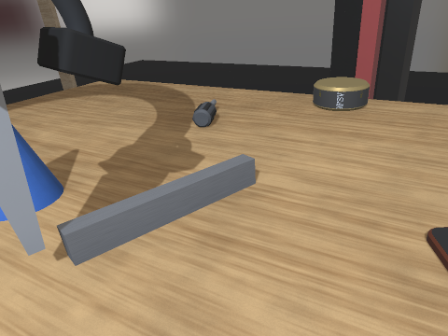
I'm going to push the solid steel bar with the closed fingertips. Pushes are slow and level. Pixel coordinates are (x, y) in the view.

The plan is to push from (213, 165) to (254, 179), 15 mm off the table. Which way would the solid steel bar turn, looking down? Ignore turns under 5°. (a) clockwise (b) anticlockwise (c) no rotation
a
